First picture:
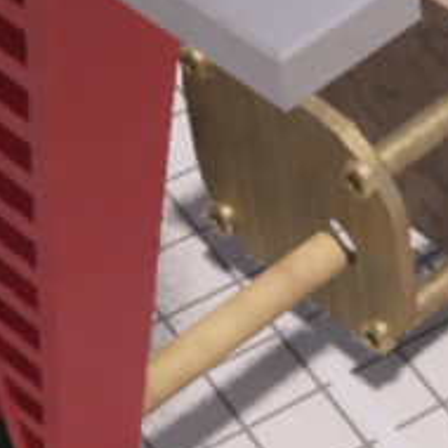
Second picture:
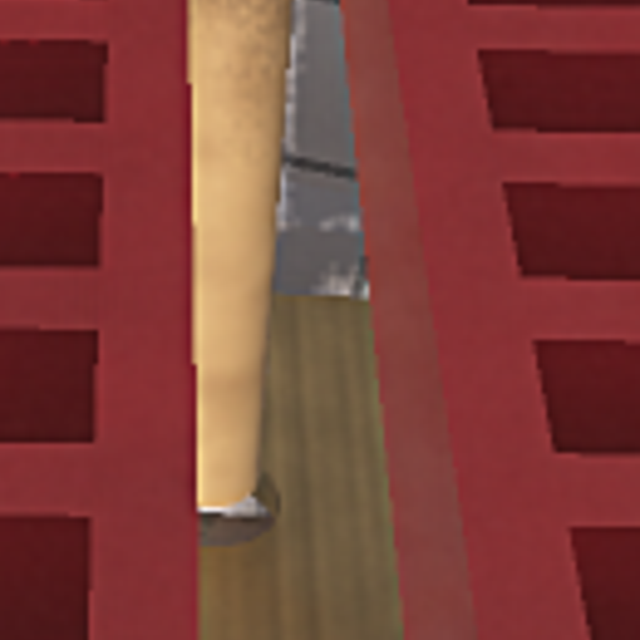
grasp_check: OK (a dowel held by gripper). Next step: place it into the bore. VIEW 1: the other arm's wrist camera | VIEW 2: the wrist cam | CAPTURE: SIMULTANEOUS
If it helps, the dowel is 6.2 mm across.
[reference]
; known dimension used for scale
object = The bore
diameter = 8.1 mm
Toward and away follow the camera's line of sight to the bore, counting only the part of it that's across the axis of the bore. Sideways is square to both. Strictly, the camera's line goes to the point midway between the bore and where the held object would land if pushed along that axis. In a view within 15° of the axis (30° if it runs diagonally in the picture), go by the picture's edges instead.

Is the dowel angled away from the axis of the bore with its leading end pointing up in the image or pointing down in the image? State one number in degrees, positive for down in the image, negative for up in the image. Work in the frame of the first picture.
0.0

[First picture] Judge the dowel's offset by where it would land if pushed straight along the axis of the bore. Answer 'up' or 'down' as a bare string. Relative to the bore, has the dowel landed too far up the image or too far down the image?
down

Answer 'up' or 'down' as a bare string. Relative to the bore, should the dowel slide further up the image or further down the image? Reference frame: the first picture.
up
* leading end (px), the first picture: [331, 250]
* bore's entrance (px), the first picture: [336, 240]
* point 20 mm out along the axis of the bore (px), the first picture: [225, 322]
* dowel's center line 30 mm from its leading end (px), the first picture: [161, 376]
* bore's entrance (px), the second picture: [211, 497]
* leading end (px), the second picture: [206, 471]
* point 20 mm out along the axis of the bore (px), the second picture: [230, 208]
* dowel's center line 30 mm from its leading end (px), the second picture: [234, 24]
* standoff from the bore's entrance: 1.2 mm
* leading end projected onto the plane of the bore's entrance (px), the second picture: [205, 488]
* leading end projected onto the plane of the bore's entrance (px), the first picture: [338, 245]

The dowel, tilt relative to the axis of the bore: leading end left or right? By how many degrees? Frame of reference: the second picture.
0.0 degrees

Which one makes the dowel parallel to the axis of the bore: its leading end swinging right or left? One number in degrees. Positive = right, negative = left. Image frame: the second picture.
0.0
